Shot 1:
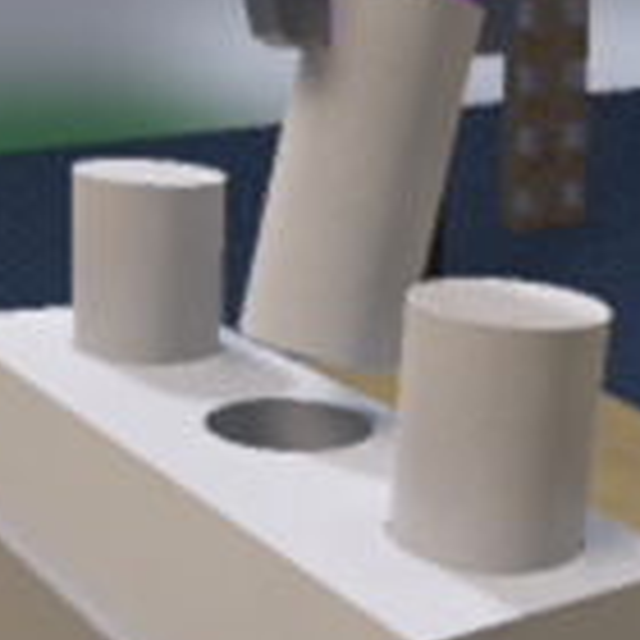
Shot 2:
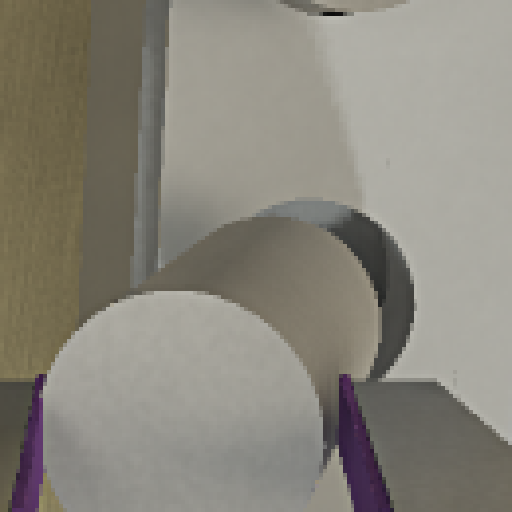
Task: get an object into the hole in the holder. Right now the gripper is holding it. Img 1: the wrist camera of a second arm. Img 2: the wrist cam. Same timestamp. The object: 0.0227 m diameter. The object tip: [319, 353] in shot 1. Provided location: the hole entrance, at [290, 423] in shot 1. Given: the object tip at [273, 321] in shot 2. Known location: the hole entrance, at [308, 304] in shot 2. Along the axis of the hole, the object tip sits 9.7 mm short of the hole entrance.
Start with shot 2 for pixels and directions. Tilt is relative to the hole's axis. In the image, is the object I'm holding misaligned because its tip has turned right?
Yes

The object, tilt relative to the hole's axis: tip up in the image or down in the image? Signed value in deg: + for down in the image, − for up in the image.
0
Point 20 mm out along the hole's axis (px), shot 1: [296, 283]
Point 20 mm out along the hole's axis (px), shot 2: [325, 336]
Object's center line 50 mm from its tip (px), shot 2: [179, 433]
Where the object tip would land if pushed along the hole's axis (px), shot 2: [267, 306]
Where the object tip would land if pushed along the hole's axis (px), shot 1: [316, 418]

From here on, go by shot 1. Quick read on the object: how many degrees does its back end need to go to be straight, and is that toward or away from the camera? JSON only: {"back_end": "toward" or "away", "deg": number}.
{"back_end": "toward", "deg": 7}

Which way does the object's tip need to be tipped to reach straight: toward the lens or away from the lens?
Away from the lens, by 7°.

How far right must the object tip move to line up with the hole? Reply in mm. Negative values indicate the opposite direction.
-4
